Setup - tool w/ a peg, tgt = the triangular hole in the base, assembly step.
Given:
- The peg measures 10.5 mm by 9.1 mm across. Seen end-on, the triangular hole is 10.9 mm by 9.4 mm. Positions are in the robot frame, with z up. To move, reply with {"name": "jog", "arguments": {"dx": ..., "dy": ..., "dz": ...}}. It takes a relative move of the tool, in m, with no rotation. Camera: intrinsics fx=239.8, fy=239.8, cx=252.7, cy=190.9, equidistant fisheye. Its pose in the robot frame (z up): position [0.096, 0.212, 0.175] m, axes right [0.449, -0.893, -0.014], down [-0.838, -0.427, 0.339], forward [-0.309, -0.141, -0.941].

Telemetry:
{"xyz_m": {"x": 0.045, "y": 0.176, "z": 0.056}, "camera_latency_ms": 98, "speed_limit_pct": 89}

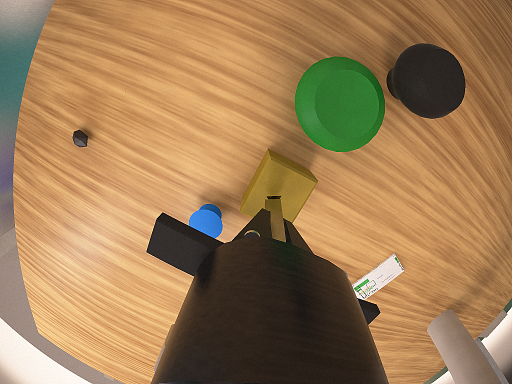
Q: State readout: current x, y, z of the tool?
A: {"x": 0.045, "y": 0.176, "z": 0.056}
